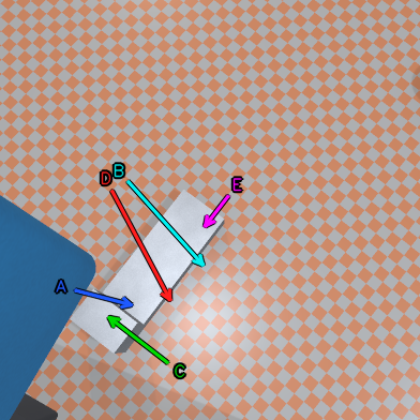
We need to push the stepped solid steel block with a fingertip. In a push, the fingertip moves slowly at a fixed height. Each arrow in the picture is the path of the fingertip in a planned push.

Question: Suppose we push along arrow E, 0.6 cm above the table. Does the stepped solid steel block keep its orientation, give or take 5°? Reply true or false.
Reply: true
